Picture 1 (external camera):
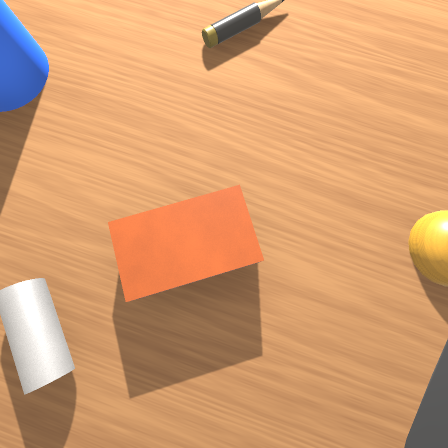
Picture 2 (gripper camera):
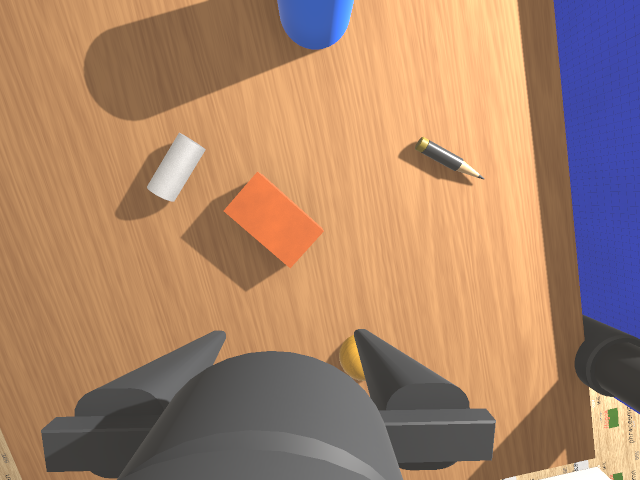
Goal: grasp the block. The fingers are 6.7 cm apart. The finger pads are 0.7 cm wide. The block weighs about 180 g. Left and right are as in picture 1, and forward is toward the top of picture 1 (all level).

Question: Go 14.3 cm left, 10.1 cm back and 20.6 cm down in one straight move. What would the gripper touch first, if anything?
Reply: Nothing
